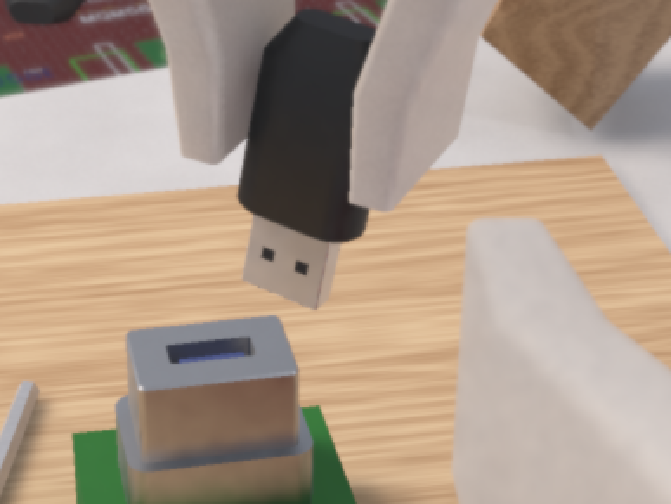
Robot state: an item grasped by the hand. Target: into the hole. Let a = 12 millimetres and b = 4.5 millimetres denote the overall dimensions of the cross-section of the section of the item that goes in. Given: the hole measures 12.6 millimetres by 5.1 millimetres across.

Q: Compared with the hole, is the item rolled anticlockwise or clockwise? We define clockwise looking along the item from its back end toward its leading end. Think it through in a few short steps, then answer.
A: Across its leading end, its midline runs from (247, 274) to (322, 305)
Matched to the hole, that would run from (243, 288) to (325, 292)
So it's rolled about 39° clockwise
Final answer: Clockwise
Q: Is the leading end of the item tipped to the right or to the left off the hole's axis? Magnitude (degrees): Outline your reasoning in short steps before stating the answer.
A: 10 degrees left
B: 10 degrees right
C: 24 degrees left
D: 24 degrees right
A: Leading end at (284, 290)
30 mm back along its center line: (323, 98)
If it were straight, that would be at (284, 98)
The difference has a component of 38.7 px to the right
At about 7.5 px/mm, that's 38.7 / 7.5 = 5.2 mm
Its back end leans asin(5.2 / 30) = 10° that way, so its leading end points to the left
Final answer: A
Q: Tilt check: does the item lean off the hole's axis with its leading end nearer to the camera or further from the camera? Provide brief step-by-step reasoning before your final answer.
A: If it were straight, the item would be seen about 58° from end-on
It's seen about 60° from end-on
Its back end leans 60 - 58 = 2° further from the camera, so its leading end points nearer to the camera
Final answer: Nearer
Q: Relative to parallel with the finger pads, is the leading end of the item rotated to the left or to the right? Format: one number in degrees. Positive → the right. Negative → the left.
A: -6
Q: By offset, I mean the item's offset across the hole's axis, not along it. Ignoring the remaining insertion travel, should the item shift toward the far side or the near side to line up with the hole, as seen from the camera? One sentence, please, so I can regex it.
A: It should shift toward the far side.
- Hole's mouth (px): (210, 350)
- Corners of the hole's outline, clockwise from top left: (165, 345), (250, 336), (256, 355), (170, 364)
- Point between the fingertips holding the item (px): (320, 144)
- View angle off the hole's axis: 56 degrees
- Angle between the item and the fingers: 10 degrees
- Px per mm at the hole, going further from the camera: 3.8
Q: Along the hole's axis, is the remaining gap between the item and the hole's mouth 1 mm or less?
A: No
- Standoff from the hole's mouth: 11.8 mm
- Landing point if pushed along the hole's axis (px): (285, 359)
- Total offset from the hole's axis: 11.0 mm
